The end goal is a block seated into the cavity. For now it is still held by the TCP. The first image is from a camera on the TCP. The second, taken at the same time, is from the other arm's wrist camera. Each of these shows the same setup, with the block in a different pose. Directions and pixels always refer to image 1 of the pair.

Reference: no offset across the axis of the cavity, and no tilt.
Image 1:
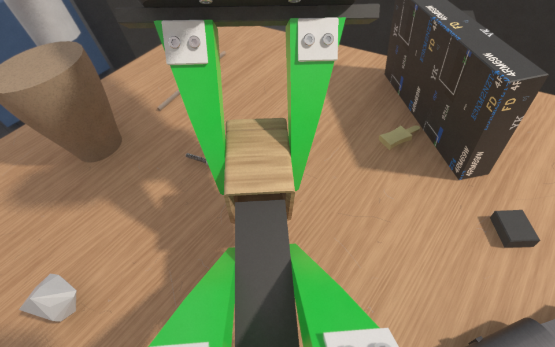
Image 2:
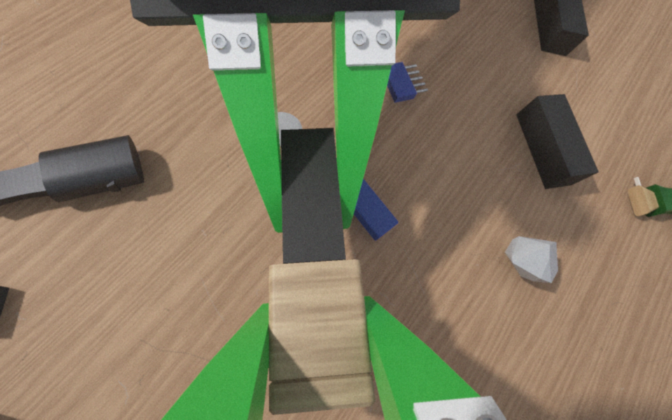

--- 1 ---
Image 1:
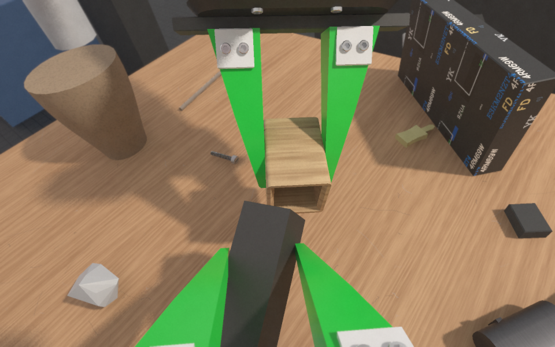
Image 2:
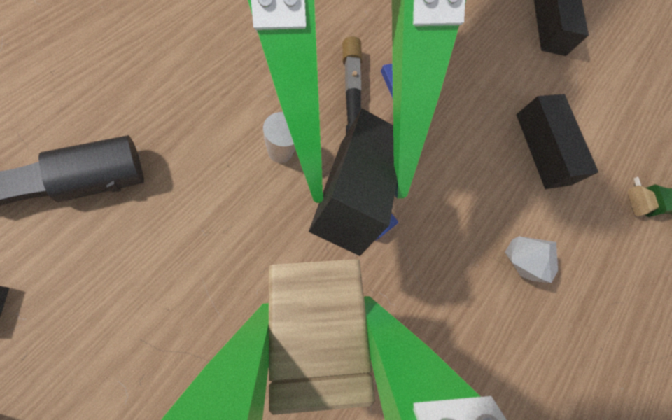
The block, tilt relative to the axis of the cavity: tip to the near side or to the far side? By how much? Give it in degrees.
Near side, 17 degrees
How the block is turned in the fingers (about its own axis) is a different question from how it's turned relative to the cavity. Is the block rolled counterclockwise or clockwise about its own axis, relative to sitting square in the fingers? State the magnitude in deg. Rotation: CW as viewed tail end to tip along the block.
Counterclockwise, 24 degrees
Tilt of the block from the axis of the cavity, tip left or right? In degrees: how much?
Right, 19 degrees
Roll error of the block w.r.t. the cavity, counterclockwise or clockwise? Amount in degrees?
Counterclockwise, 21 degrees
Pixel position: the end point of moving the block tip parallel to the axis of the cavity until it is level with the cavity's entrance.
(274, 187)
